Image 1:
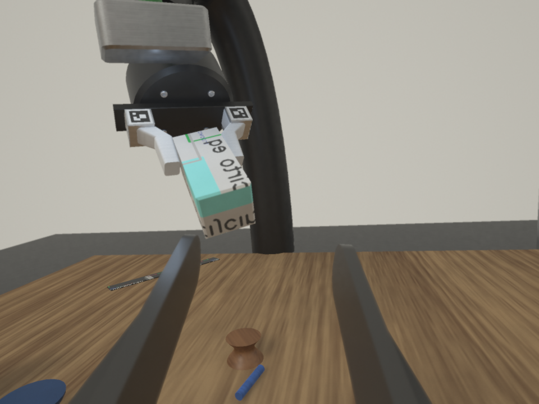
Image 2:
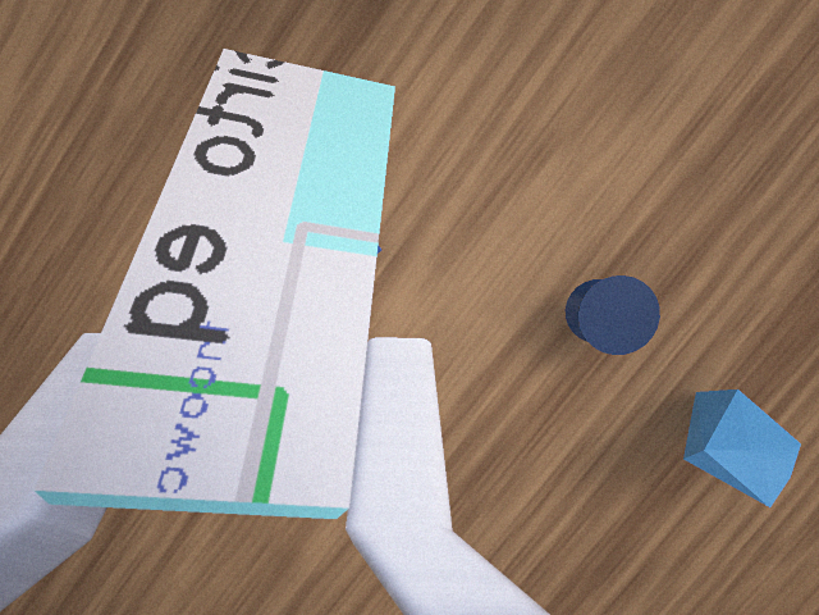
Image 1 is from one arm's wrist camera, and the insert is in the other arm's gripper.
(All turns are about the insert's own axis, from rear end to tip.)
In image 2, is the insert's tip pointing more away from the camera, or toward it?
away

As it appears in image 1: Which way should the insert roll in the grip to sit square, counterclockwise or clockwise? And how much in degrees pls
clockwise, 12°
